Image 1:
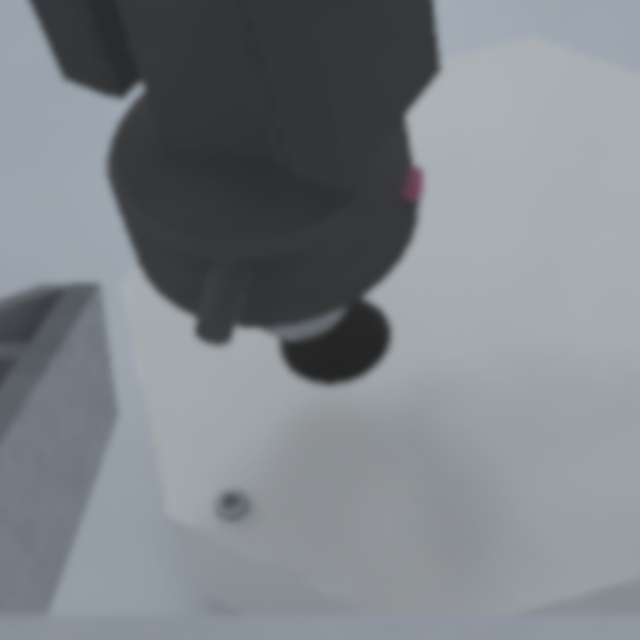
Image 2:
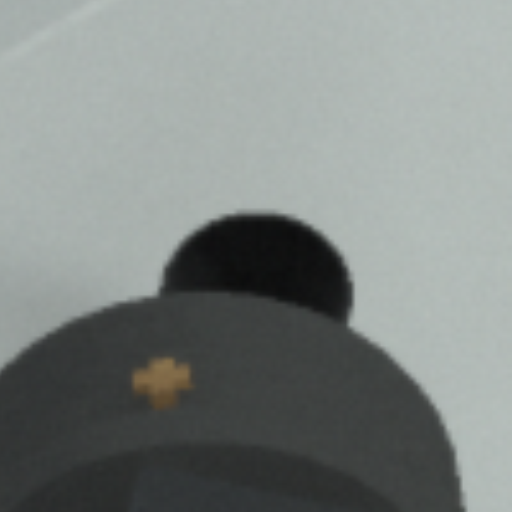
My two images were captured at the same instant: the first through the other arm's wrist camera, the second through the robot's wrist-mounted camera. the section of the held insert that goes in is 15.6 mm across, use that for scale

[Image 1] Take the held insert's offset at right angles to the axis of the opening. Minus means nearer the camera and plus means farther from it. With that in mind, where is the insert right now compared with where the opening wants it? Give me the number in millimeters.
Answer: -3 mm
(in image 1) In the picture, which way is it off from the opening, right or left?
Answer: left
